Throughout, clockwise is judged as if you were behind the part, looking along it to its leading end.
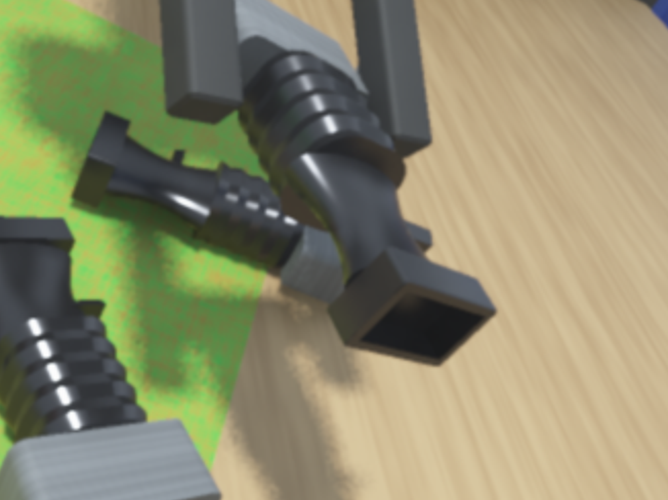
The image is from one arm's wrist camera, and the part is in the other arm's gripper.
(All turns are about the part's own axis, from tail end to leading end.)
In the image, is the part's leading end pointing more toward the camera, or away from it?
toward

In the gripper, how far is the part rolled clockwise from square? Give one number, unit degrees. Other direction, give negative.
-13
